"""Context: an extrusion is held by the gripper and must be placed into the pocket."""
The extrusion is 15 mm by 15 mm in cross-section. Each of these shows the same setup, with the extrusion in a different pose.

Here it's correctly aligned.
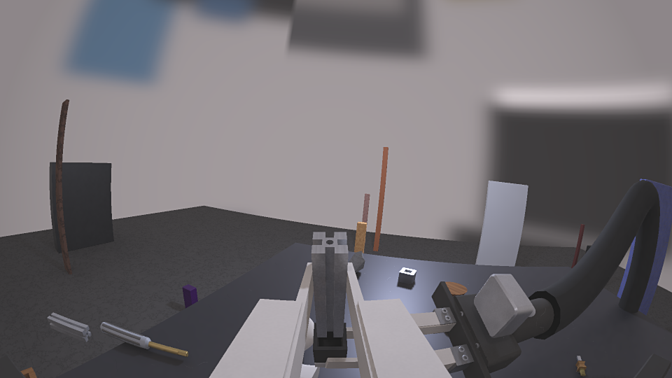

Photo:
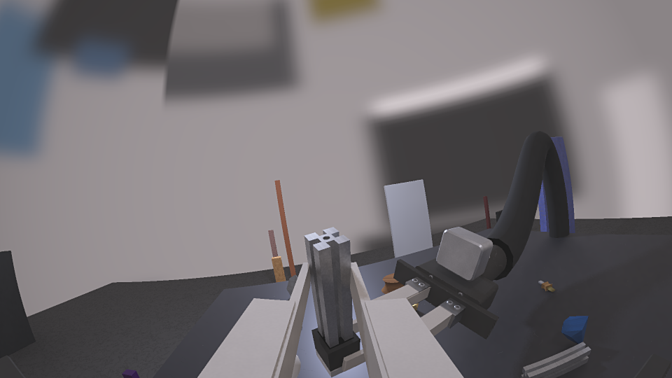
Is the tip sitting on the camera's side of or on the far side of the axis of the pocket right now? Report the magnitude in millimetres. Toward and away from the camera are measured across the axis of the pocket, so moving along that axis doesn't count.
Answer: 0.0 mm
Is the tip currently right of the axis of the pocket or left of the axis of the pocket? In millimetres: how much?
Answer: 0.1 mm right
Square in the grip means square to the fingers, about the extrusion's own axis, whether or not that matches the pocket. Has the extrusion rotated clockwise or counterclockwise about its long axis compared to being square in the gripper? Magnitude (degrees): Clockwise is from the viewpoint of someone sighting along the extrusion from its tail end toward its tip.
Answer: 28° counterclockwise
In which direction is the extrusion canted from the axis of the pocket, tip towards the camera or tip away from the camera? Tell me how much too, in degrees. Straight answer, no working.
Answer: 0°
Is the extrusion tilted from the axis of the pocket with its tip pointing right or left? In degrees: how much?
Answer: 0°
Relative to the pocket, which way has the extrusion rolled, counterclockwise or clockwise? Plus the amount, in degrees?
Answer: 0°
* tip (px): x=335, y=334

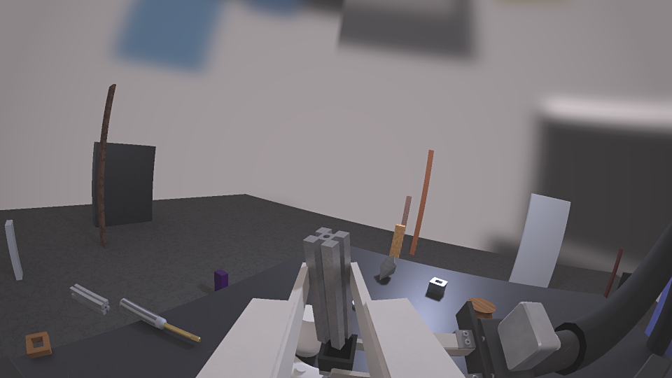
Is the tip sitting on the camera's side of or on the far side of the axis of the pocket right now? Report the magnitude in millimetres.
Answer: 1.4 mm to the far side
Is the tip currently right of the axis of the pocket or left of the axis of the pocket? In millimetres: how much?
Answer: 2.0 mm left
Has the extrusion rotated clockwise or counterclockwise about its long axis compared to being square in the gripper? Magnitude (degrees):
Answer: 32° clockwise
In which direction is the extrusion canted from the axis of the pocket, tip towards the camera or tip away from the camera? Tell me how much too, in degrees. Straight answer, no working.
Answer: 11° towards
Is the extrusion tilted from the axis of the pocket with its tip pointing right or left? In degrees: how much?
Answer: 4° right
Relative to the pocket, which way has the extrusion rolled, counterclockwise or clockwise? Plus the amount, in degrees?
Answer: 21° clockwise
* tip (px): x=335, y=336
